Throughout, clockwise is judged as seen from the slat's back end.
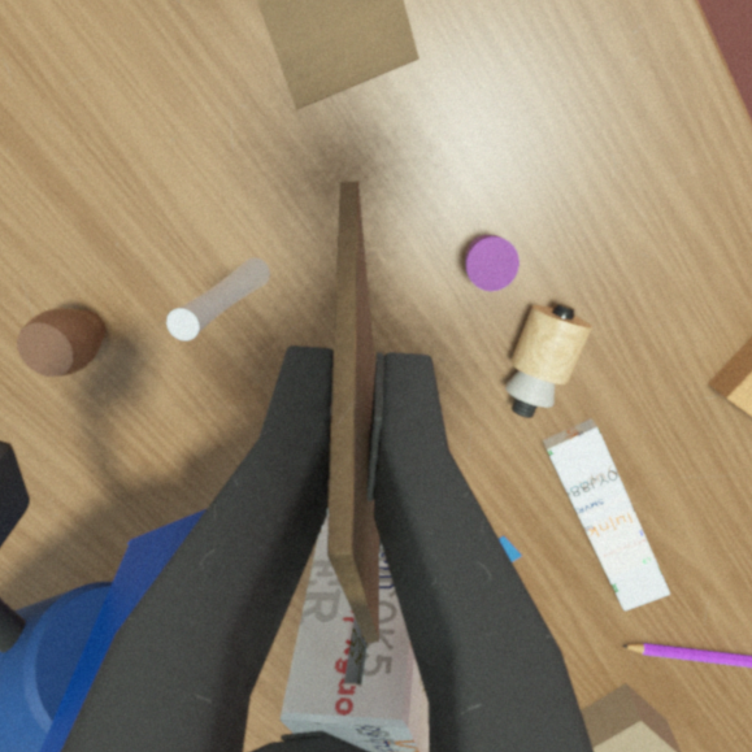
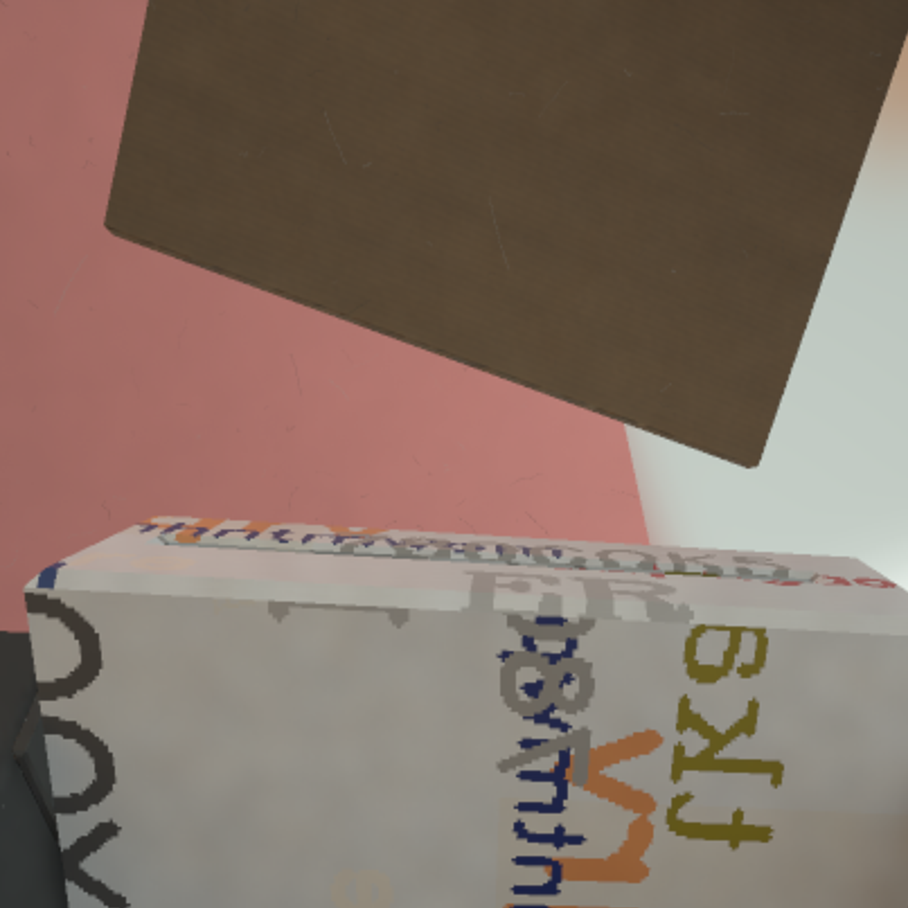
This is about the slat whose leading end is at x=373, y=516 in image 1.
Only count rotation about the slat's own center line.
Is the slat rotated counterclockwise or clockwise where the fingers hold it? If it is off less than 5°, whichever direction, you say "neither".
neither

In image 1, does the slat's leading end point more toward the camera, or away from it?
Away
